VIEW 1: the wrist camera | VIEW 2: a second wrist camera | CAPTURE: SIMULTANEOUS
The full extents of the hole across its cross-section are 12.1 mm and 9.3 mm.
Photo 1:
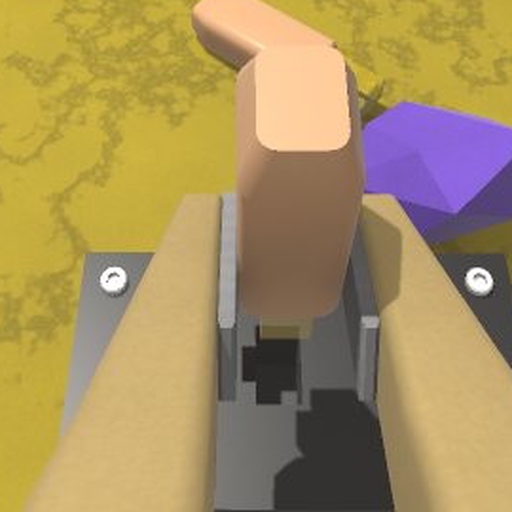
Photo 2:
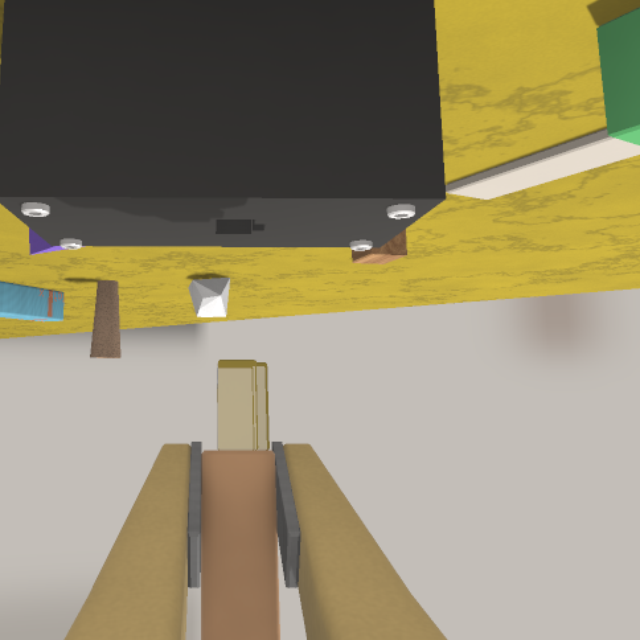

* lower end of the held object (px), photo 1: x=283, y=295
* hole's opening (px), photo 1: x=278, y=363
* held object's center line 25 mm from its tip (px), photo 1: x=290, y=218
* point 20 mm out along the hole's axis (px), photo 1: x=282, y=304
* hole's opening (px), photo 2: x=234, y=227
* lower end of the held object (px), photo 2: x=235, y=364
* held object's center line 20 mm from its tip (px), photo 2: x=237, y=480
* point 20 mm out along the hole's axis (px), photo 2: x=235, y=332
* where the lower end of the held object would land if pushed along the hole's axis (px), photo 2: x=235, y=225
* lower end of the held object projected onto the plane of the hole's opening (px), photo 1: x=278, y=373

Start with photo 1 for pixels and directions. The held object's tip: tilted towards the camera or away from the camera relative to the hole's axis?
away

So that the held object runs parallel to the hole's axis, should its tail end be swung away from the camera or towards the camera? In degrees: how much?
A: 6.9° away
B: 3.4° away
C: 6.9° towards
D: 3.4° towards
A

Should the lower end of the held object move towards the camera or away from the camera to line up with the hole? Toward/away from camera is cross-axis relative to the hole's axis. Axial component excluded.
away

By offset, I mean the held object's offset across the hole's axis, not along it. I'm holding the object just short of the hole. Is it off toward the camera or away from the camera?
It's off toward the camera.

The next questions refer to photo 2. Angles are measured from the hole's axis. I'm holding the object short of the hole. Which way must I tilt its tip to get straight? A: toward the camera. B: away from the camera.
A
